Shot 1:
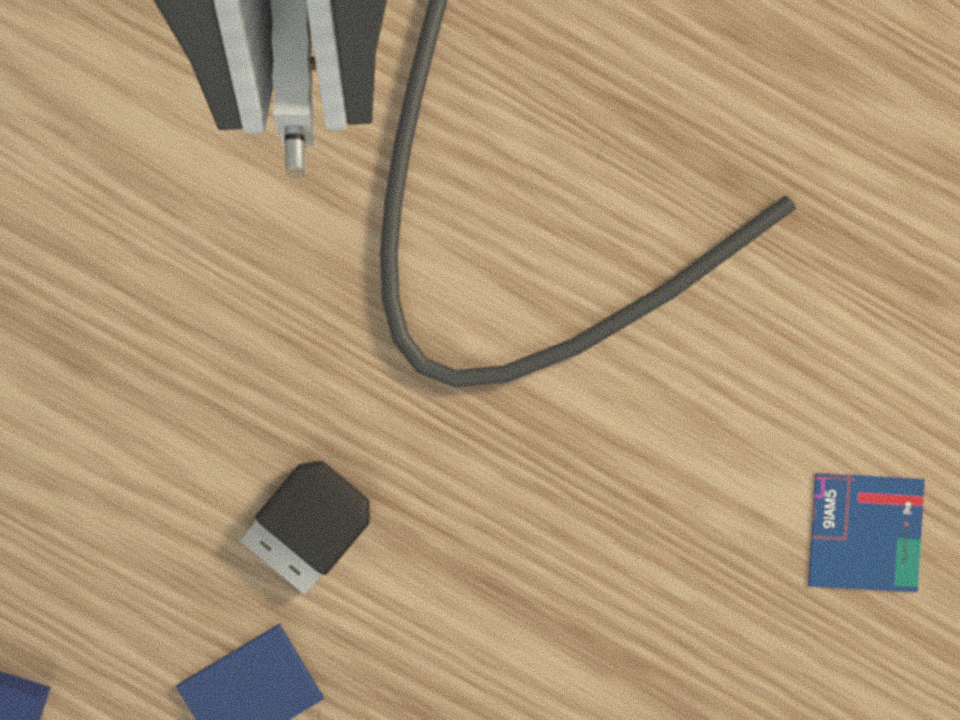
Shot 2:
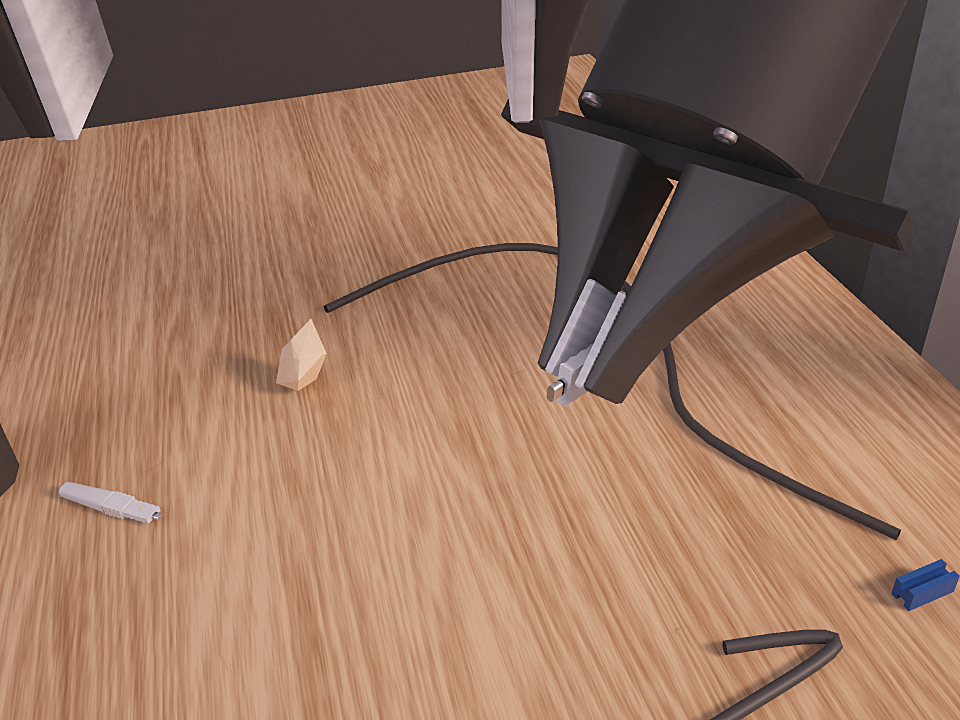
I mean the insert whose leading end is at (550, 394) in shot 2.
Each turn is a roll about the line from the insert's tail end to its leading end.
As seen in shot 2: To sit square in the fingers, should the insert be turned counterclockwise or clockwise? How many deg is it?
counterclockwise, 6 degrees
